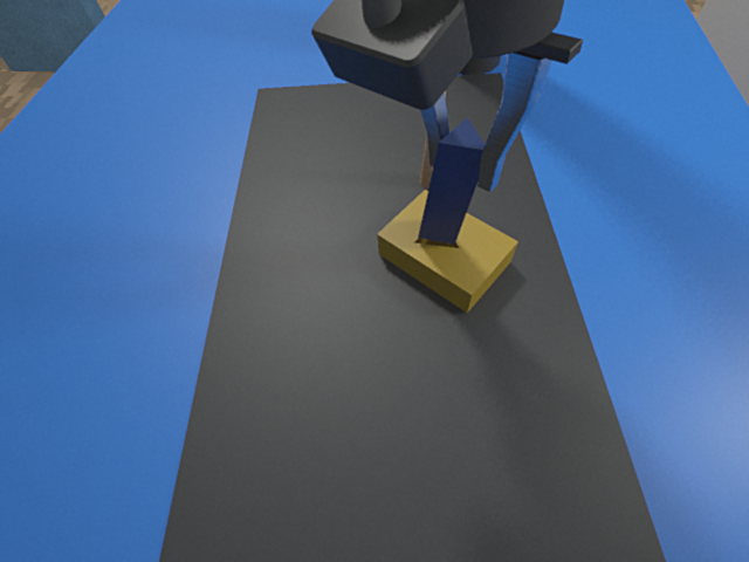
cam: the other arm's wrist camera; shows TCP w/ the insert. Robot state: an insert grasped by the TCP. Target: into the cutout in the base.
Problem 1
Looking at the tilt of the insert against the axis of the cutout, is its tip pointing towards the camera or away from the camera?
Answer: away
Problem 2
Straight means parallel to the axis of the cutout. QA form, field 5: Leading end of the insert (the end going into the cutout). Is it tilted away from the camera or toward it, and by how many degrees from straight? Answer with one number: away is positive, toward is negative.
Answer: 3°
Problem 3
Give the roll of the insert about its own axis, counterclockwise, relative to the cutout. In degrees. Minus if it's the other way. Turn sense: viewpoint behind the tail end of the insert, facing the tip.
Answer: 0
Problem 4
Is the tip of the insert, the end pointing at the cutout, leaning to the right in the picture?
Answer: No
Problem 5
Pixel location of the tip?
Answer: [437, 232]
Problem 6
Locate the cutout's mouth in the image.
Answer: [437, 235]
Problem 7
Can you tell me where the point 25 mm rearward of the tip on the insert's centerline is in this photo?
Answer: [443, 212]
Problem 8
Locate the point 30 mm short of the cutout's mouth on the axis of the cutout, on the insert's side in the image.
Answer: [440, 209]
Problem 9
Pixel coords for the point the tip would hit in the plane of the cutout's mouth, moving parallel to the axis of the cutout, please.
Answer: [437, 235]
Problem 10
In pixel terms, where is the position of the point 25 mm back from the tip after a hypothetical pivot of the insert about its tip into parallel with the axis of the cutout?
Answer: [440, 210]
